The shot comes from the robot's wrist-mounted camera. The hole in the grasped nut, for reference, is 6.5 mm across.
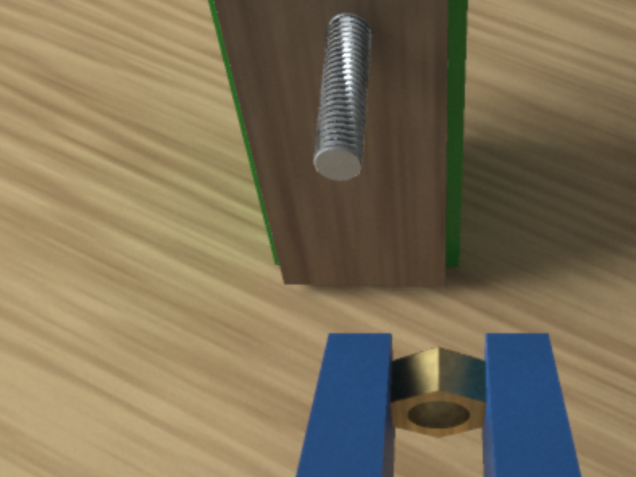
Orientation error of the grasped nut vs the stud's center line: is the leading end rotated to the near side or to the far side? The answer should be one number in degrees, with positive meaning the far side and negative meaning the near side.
-1
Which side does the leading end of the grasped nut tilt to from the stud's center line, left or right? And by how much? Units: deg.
left, 1°
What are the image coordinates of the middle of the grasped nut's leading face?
(438, 371)
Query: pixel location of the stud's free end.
(338, 165)
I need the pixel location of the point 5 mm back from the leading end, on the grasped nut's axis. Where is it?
(438, 414)
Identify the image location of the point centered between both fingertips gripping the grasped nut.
(438, 371)
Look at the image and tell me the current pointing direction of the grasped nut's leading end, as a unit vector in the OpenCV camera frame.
[0.00, -0.88, 0.47]
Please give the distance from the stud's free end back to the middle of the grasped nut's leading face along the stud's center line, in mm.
28 mm
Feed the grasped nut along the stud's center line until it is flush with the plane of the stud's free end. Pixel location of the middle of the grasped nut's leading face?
(441, 169)
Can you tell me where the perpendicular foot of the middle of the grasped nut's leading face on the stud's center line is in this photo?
(320, 367)
